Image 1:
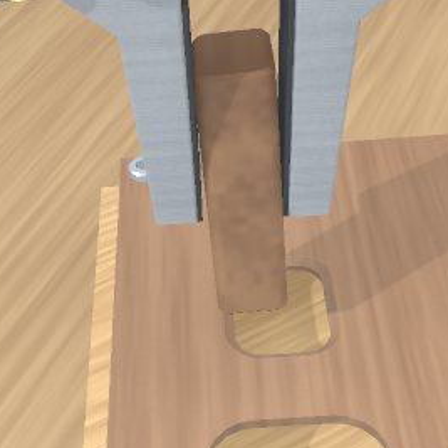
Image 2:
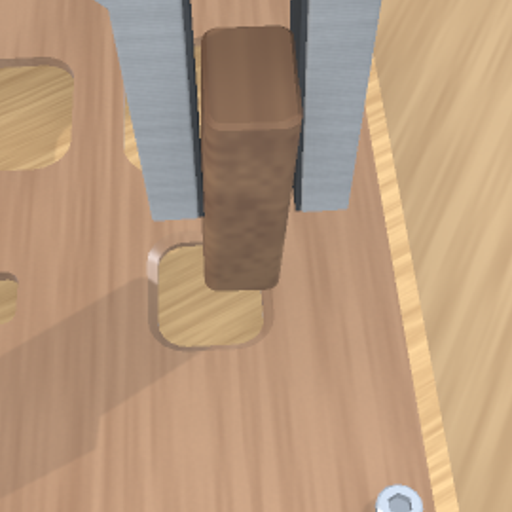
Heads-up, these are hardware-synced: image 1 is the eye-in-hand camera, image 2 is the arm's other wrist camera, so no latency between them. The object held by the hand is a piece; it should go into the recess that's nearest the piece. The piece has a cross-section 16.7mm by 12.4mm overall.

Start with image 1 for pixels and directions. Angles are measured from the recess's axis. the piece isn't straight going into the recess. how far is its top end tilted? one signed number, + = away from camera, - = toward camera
+8°
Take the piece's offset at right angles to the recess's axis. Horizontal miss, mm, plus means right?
-5 mm
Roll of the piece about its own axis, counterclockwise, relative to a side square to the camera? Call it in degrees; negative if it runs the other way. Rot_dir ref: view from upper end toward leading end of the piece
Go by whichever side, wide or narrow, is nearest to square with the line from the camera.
0
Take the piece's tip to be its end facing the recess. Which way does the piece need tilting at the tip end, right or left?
Left
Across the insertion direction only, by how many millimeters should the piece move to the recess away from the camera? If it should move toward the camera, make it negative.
+2 mm
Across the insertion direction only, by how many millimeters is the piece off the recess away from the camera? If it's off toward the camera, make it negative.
-2 mm
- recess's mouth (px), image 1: (279, 304)
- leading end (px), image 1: (250, 285)
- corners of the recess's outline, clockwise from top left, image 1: (229, 266), (320, 260), (334, 346), (235, 352)
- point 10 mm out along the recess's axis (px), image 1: (279, 267)
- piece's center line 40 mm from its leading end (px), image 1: (234, 82)
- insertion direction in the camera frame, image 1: [0.08, 0.67, 0.74]
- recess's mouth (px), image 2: (209, 287)
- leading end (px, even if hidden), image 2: (239, 248)
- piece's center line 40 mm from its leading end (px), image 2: (249, 98)
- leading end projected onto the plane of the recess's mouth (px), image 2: (240, 276)
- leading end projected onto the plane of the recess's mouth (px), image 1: (252, 314)
